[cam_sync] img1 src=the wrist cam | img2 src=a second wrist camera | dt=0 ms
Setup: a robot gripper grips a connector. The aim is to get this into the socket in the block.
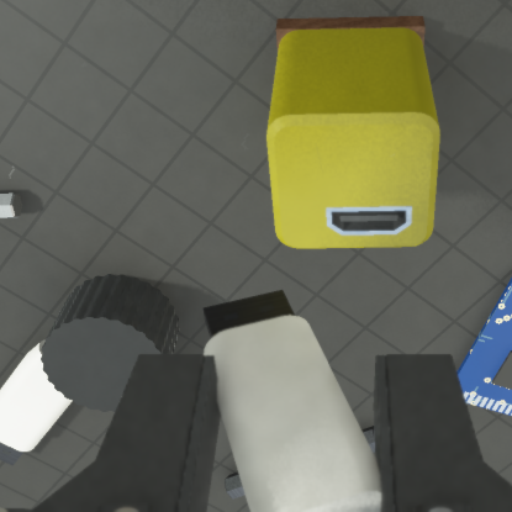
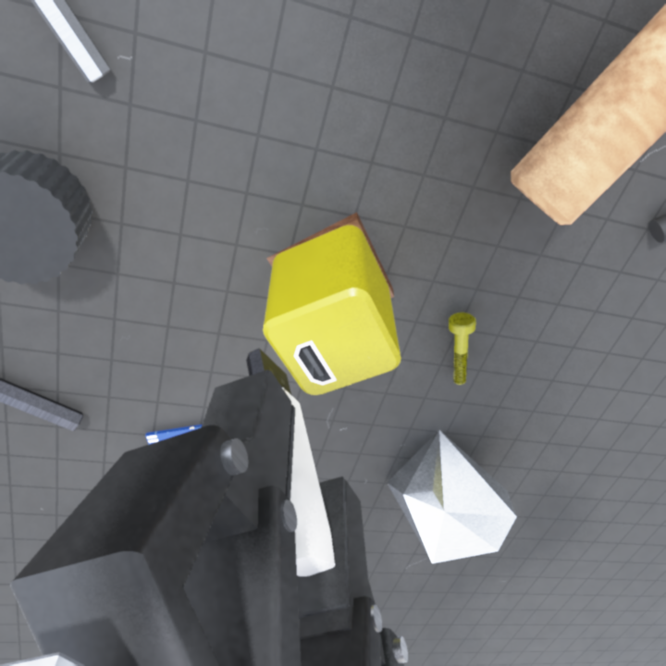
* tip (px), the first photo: [244, 307]
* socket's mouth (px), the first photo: [369, 221]
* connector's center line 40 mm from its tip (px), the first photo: [316, 490]
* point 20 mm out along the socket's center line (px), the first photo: [372, 293]
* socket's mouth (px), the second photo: [313, 364]
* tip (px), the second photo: [264, 364]
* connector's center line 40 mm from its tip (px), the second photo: [301, 539]
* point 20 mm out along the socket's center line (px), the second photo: [312, 417]
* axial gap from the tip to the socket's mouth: 0.022 m
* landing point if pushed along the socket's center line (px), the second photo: [272, 308]
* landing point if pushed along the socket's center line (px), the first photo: [254, 227]
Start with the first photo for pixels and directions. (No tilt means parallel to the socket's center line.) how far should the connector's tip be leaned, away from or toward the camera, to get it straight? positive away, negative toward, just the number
-7.5°
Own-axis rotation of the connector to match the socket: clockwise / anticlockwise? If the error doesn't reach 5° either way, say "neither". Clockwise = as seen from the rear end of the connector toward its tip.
neither
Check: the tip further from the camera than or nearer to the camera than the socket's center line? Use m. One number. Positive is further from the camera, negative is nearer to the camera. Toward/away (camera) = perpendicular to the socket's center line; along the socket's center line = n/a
+0.003
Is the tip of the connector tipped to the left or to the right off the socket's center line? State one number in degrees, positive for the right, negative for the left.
-19.3
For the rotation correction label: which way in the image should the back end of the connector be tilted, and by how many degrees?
Left, 19.3°
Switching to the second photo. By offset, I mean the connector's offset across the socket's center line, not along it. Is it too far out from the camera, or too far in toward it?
Too far in toward the camera, 19 mm.
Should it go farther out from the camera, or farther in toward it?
Farther out from the camera, 19 mm.
